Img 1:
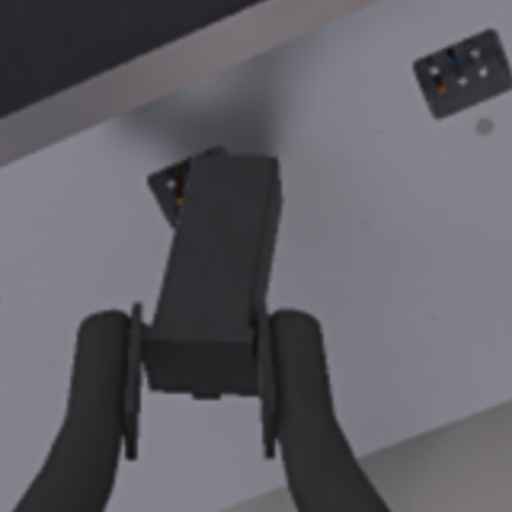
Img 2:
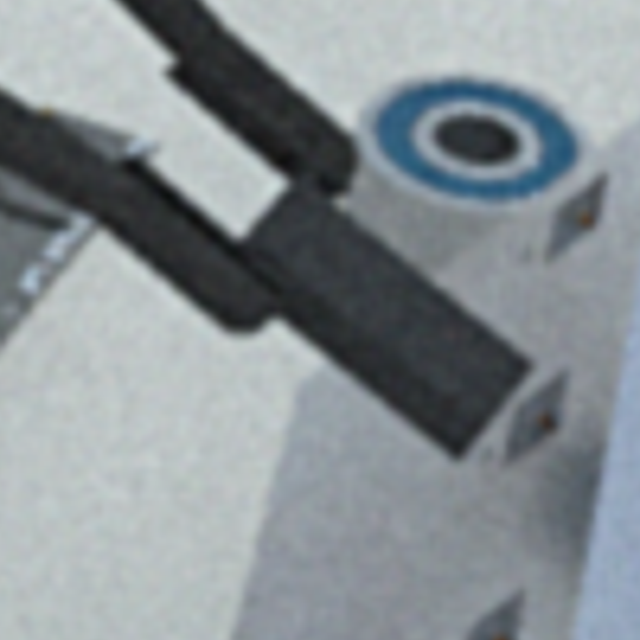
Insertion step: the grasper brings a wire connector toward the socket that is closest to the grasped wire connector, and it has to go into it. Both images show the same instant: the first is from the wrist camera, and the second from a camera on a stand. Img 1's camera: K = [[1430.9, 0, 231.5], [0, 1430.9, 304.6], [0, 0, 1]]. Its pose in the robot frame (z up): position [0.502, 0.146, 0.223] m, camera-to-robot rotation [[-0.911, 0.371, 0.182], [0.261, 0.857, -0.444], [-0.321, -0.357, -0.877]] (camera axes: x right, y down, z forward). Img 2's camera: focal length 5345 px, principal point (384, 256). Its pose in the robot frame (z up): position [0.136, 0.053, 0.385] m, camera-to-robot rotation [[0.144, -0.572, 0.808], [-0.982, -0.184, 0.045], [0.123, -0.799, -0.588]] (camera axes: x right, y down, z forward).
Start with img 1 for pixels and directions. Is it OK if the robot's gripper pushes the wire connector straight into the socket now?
Not yet. Swing the wire connector's rear end 10° to the right and 18° nearer to the camera, pivoting on its tip. Roll it 20° anticlockwise, as seen from its rear end. Move the wire connector 4.7 mm to the left and 3.2 mm further from the camera. Then slide it straight in.

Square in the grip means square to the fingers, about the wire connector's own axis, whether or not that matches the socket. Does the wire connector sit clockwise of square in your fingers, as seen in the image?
No

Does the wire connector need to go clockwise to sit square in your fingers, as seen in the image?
Yes

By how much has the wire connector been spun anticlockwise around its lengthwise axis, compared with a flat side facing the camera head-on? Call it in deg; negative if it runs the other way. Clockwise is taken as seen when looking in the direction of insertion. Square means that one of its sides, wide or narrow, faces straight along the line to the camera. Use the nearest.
14
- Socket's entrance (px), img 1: (197, 188)
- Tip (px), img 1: (238, 179)
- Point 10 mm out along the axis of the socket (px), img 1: (197, 226)
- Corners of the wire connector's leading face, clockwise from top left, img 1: (191, 153), (278, 154), (283, 205), (199, 203)
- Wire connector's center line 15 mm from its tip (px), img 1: (218, 273)
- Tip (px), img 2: (498, 414)
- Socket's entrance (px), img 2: (535, 418)
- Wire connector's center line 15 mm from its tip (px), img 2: (370, 312)
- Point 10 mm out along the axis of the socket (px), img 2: (458, 352)
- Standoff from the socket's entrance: 5.0 mm
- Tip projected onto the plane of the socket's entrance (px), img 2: (537, 447)
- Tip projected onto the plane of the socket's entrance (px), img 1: (237, 161)
